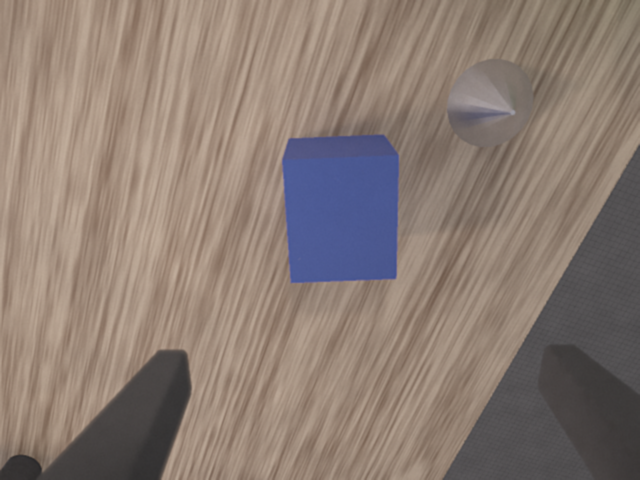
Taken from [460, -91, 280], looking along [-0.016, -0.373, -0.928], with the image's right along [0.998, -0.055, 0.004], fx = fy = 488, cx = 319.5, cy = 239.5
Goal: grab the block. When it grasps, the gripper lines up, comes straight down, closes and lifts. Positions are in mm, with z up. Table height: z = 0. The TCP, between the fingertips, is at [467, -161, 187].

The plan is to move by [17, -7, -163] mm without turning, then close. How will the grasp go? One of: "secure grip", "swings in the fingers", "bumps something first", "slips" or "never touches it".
bumps something first

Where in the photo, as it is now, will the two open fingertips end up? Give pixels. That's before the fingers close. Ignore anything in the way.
[295, 194] and [444, 192]

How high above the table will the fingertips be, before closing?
24 mm

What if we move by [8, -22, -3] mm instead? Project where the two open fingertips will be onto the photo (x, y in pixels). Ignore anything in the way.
[236, 432] and [557, 428]

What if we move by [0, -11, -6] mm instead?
[202, 393] and [526, 389]
